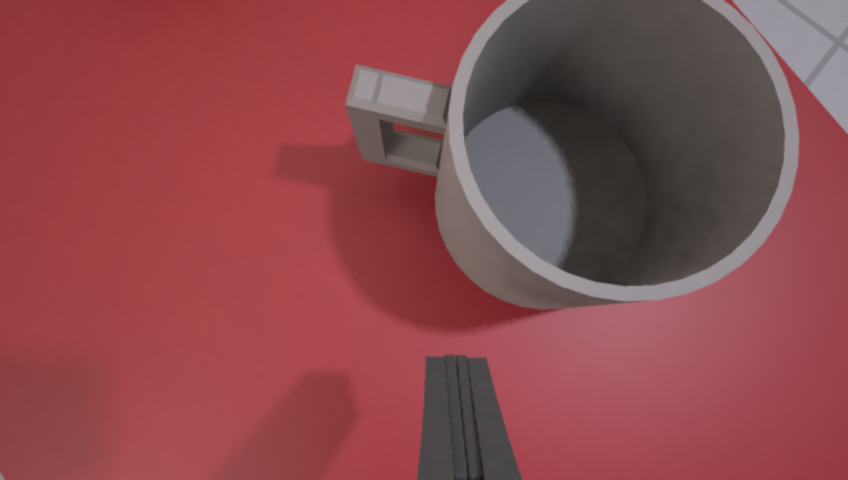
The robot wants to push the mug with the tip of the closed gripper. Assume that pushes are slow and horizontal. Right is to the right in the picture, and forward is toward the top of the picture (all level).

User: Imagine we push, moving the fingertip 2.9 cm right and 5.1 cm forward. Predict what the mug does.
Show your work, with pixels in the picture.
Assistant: The push goes from [453, 384] to [566, 176].
In the picture, it goes mostly up.
The center of mass is at [551, 173]. Projected to the push's height, it's at [592, 128].
The push's line passes through the center of mass.
Pushing up, through the center of mass, slides it with almost no turn.
Answer: It slides along with almost no turn.

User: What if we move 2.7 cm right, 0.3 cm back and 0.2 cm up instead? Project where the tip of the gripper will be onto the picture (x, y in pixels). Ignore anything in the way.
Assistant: [569, 396]
